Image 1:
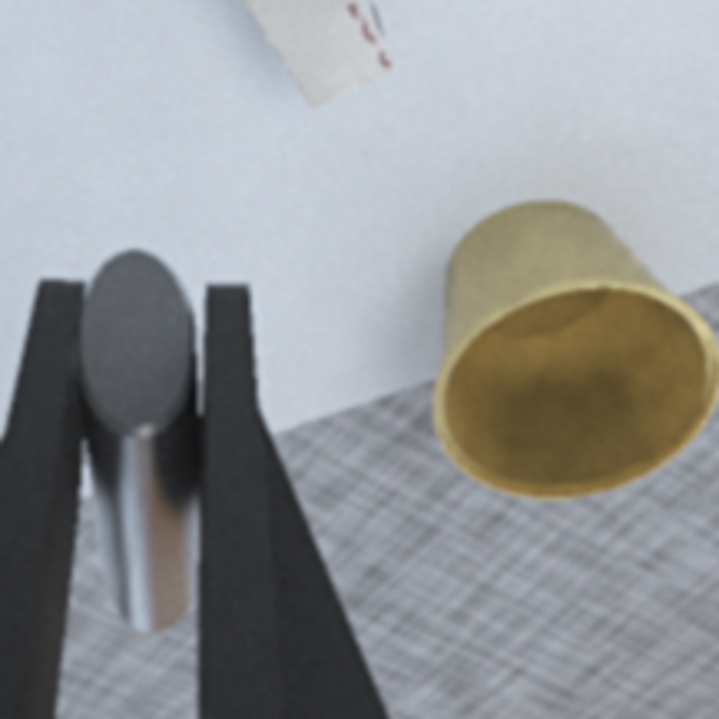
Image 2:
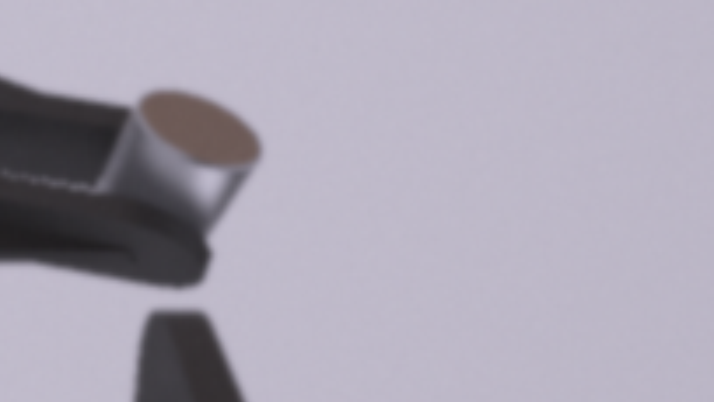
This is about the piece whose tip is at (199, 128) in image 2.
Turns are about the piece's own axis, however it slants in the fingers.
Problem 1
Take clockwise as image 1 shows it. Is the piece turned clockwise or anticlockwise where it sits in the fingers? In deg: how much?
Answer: anticlockwise, 4.4 degrees
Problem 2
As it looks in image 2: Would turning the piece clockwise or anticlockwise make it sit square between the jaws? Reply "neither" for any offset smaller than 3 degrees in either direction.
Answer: anticlockwise
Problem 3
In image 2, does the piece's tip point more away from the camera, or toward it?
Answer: toward
